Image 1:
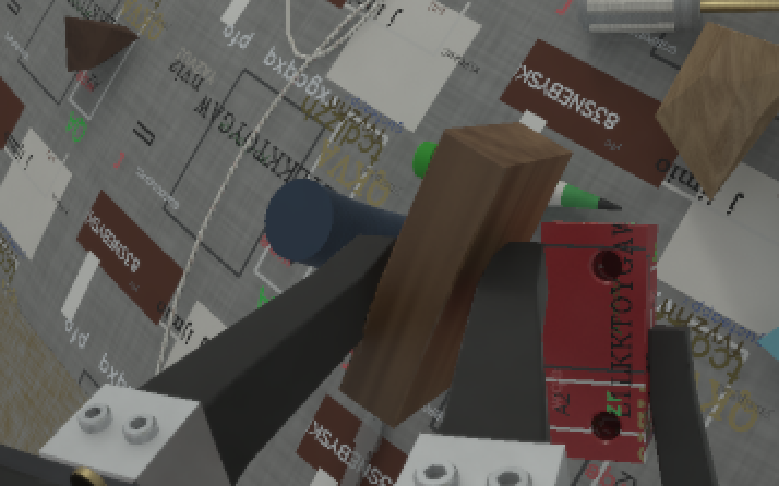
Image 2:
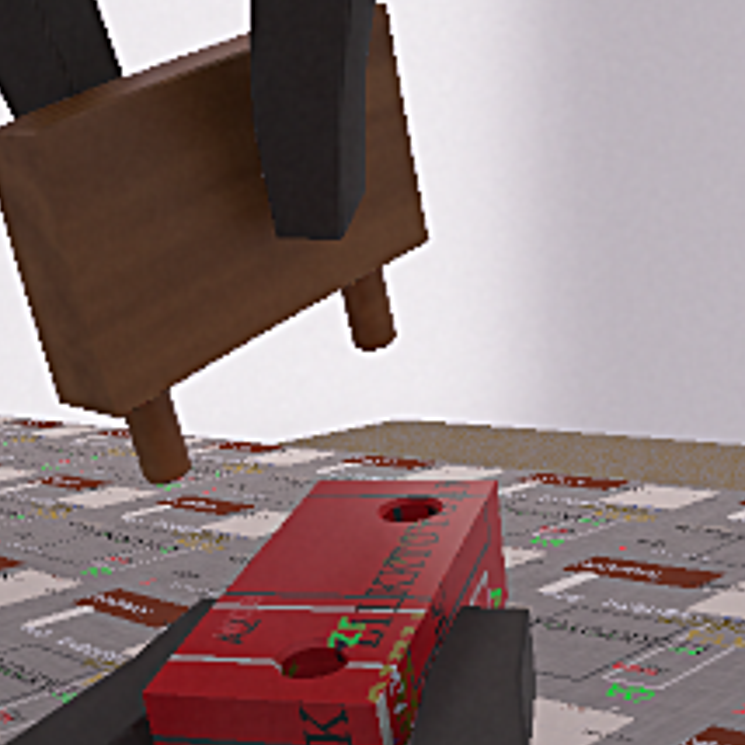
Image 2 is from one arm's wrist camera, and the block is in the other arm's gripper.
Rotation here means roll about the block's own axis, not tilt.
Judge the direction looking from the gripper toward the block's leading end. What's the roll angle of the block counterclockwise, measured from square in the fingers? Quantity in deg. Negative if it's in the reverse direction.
-27.1
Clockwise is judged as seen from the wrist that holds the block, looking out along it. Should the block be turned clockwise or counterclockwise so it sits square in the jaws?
Counterclockwise
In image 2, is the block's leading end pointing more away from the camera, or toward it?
Away
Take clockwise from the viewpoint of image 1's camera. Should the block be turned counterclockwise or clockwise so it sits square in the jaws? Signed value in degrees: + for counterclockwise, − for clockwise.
27.1
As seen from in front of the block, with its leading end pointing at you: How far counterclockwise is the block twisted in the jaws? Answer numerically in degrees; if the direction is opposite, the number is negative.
27.1
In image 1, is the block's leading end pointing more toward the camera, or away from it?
Away
